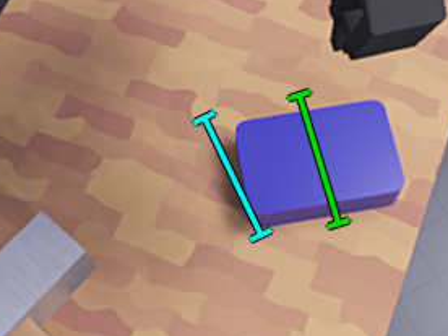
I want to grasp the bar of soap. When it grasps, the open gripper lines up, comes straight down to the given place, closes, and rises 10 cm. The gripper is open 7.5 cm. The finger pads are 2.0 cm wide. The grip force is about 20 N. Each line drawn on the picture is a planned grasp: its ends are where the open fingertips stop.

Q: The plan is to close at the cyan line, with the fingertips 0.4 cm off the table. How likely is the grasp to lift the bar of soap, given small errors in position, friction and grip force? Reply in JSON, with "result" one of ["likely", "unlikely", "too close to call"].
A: {"result": "unlikely"}
